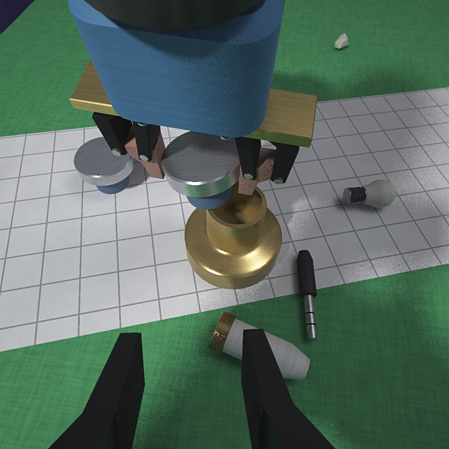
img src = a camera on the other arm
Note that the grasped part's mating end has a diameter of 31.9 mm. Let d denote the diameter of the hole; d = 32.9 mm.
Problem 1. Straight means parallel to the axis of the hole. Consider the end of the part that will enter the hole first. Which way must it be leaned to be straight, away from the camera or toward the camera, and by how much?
Away from the camera, 2.9°

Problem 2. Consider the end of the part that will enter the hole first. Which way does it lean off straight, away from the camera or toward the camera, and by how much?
Toward the camera, 2.9°

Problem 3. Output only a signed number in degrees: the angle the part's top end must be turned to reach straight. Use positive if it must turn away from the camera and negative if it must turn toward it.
-2.9

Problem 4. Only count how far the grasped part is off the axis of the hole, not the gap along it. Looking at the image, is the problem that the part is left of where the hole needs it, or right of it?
It's left of it.

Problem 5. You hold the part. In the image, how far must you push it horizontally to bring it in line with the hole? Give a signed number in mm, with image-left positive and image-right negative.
-17 mm

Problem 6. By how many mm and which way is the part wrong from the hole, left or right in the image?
17 mm left

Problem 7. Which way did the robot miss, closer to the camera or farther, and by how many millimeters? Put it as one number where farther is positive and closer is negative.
+3 mm

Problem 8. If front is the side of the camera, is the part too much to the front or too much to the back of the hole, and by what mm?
Too much to the back, 3 mm.

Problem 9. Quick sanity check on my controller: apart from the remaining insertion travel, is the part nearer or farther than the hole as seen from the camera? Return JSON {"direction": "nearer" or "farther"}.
{"direction": "farther"}

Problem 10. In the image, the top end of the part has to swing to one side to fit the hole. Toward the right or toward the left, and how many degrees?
Toward the right, 7.9°
